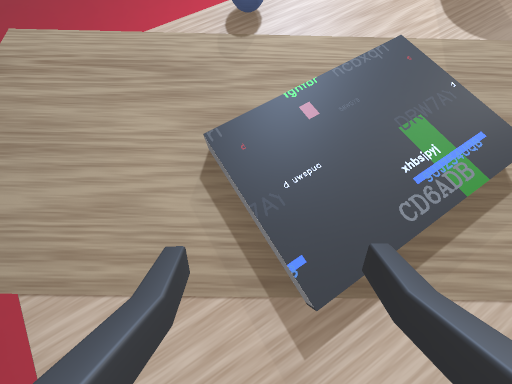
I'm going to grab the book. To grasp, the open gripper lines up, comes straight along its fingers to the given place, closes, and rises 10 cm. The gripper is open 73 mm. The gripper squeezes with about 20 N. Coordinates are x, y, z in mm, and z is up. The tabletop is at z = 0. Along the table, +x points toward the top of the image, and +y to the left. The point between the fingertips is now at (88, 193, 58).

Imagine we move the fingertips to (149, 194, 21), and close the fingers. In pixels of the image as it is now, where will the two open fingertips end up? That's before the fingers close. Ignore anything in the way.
(211, 166) and (320, 165)

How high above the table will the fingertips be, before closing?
21 mm

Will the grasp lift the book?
No

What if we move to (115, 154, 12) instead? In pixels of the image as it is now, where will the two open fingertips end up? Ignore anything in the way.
(271, 219) and (381, 218)

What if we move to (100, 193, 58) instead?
(191, 231) and (360, 228)
